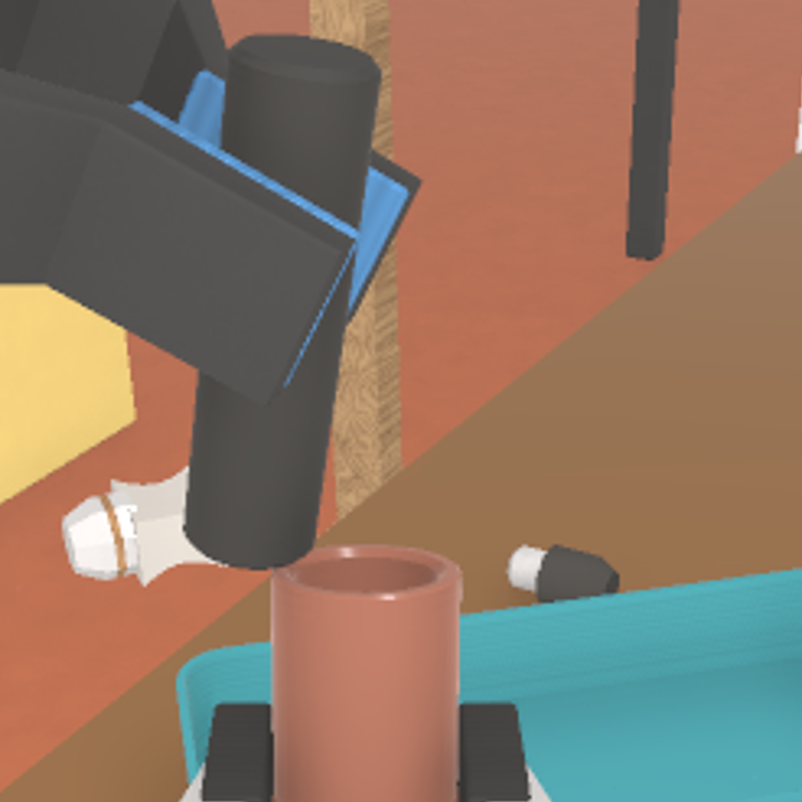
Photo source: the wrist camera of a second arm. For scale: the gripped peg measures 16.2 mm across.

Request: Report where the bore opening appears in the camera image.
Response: (365, 568)

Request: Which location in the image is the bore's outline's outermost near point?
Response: (368, 589)

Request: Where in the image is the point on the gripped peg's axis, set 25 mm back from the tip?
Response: (270, 352)

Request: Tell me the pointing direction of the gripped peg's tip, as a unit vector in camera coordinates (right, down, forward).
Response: [-0.14, 0.85, 0.50]

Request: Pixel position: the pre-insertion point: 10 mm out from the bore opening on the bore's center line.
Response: (365, 487)

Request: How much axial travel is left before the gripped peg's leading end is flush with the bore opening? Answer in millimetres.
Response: 2.1 mm

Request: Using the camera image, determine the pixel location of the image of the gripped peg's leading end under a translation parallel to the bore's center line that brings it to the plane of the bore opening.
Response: (248, 556)

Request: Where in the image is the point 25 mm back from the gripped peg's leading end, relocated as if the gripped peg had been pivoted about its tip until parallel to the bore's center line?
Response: (244, 336)

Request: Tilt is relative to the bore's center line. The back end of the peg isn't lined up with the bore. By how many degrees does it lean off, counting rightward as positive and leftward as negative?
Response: +7°

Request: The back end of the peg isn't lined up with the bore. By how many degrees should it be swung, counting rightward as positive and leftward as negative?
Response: -7°

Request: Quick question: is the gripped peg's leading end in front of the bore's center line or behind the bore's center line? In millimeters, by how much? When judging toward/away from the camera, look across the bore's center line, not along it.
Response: Behind, 5.7 mm

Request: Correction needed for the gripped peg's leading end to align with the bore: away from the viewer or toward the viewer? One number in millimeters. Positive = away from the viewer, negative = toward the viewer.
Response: -5.7

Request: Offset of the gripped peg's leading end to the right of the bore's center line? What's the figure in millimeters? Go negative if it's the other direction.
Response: -14.2

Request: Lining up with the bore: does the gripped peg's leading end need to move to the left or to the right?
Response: Right

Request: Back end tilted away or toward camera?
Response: toward
